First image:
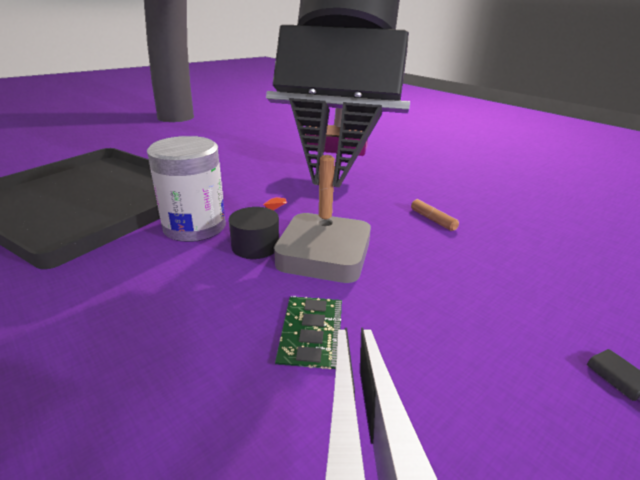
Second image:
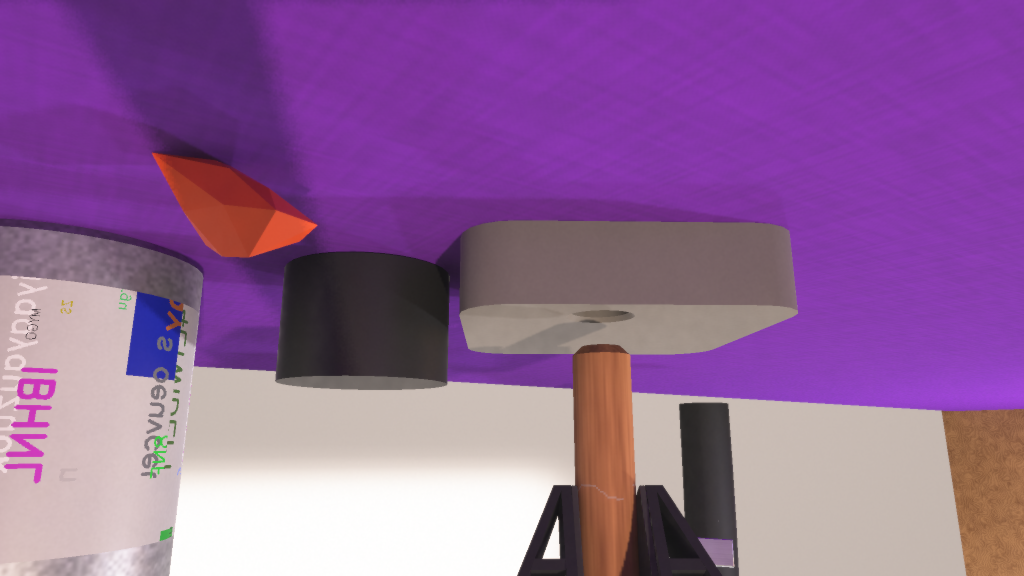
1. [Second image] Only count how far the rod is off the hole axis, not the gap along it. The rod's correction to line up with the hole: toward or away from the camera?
Toward

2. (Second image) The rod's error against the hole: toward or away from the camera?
Away
